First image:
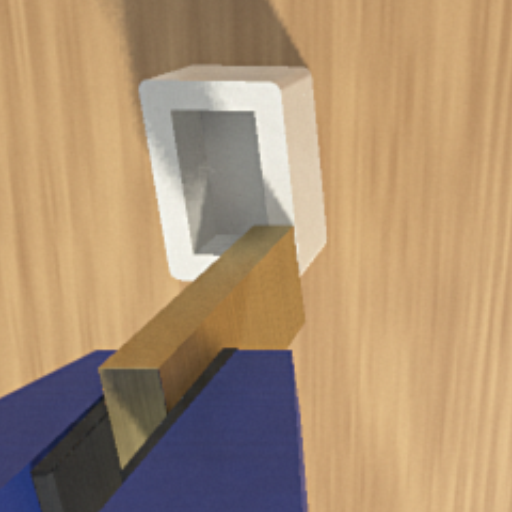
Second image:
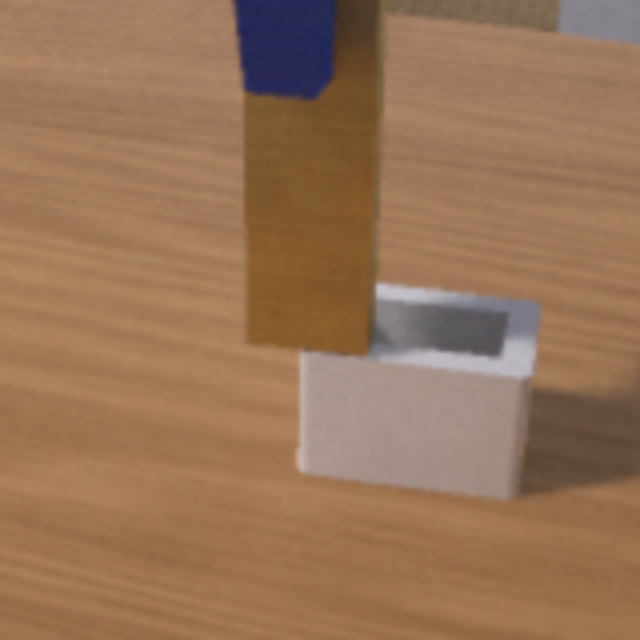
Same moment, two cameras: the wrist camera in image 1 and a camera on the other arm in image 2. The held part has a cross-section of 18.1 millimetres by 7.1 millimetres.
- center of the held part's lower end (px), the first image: [280, 274]
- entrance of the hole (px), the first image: [222, 185]
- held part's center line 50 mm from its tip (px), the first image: [181, 391]
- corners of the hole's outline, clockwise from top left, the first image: [170, 109], [254, 111], [272, 256], [193, 255]
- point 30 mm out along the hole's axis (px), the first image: [157, 232]
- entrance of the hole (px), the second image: [424, 325]
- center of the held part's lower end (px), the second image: [311, 339]
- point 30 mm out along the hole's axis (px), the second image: [434, 144]
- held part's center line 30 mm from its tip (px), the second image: [313, 153]
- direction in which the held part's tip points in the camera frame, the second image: [-0.03, 0.85, 0.52]
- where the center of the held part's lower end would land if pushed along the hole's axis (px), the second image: [311, 340]
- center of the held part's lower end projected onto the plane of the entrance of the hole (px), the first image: [280, 274]
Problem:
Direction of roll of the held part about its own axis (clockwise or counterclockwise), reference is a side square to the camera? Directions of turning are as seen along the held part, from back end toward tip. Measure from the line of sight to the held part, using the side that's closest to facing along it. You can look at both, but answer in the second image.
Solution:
clockwise
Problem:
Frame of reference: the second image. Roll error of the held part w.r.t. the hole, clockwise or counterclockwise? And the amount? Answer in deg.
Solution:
counterclockwise, 1 degree
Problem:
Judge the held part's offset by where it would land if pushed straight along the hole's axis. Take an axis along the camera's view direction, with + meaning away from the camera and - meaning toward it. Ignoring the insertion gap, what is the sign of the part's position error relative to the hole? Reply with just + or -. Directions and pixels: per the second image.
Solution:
-
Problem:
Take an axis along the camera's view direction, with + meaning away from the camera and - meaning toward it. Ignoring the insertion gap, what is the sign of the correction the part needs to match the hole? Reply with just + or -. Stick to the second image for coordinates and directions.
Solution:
+
